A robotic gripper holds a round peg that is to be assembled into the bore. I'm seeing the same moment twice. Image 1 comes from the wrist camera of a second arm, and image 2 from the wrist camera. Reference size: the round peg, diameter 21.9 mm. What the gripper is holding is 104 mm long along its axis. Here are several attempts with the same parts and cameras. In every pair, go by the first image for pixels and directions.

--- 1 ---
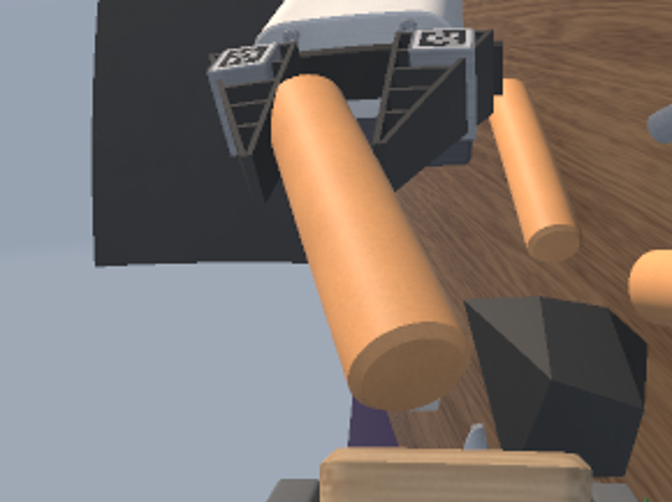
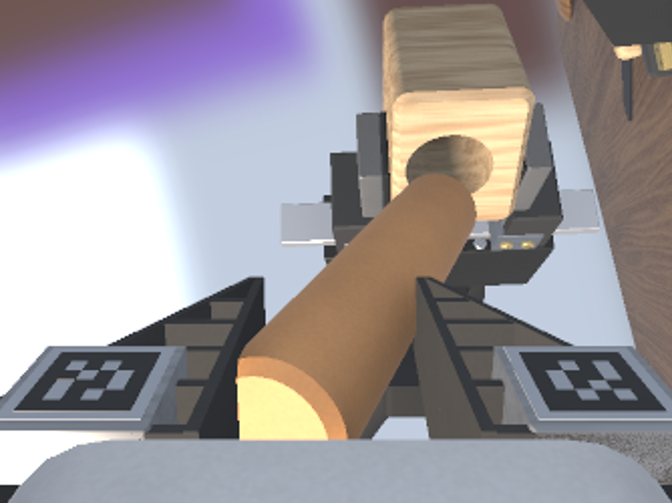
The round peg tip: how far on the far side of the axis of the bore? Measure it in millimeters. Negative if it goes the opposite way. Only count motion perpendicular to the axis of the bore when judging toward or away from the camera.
-1.9
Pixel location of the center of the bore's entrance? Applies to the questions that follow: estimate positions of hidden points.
(440, 463)
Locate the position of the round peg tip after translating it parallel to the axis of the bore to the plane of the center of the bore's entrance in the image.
(411, 461)

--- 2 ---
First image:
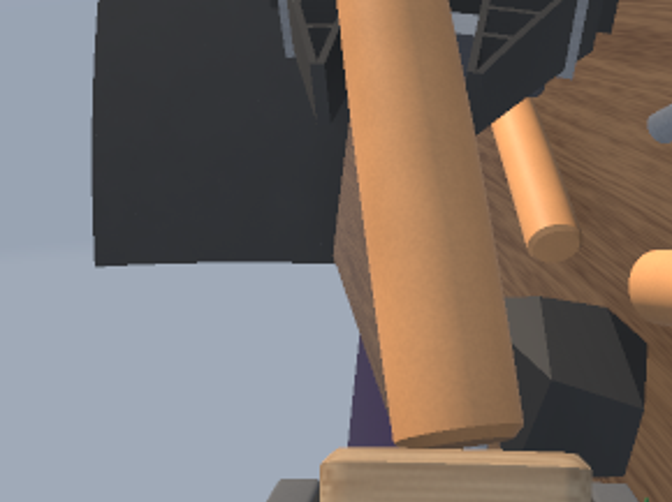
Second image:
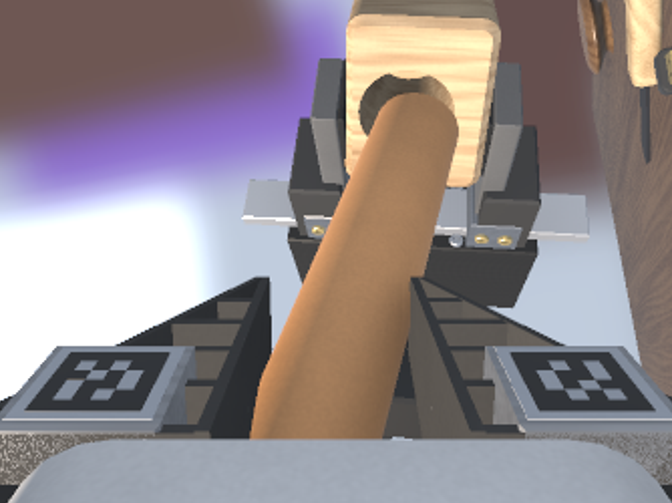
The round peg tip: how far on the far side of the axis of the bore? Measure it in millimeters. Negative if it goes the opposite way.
-1.7
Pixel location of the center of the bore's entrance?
(440, 463)
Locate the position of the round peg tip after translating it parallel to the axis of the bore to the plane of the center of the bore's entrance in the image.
(460, 462)

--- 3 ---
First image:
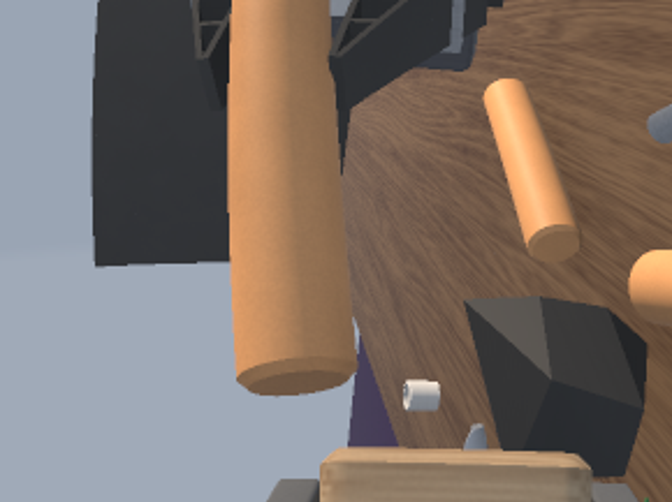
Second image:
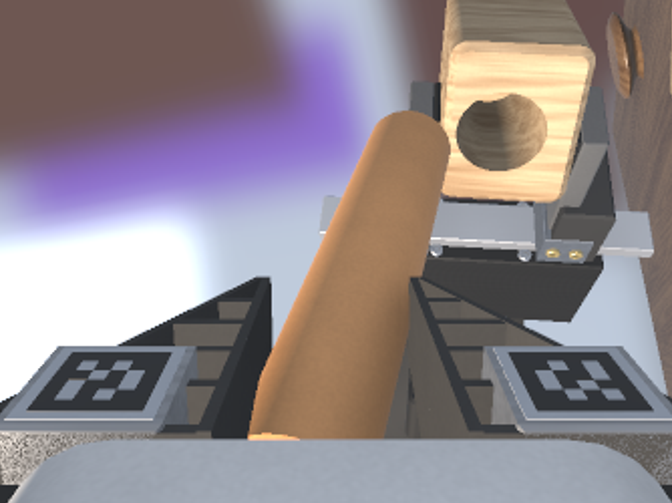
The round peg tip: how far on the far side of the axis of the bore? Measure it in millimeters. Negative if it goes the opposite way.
6.2
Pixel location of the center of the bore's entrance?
(440, 463)
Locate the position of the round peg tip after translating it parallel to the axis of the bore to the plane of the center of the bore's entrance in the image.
(294, 462)

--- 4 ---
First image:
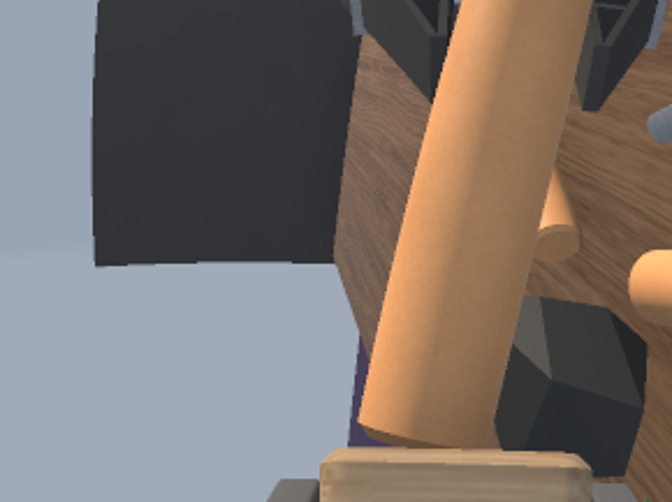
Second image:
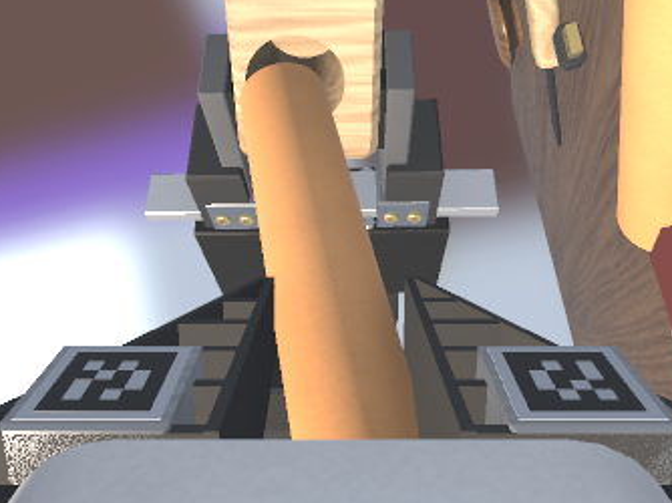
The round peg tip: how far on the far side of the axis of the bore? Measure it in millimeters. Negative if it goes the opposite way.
-1.7
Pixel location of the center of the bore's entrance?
(440, 463)
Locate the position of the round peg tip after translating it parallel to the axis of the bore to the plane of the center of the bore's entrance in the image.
(419, 461)

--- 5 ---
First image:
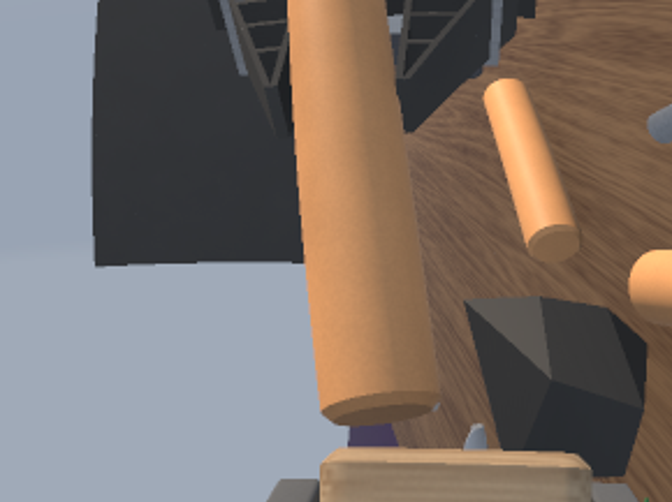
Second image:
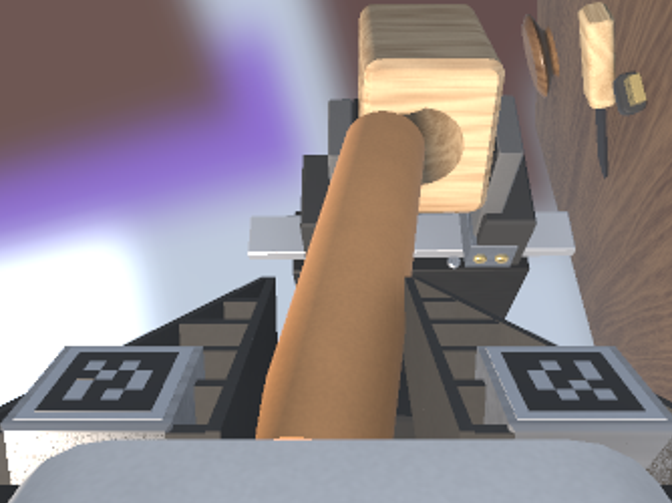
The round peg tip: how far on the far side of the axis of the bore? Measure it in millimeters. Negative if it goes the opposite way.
7.0
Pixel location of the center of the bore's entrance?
(440, 463)
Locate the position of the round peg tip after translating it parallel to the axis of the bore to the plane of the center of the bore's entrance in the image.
(380, 464)
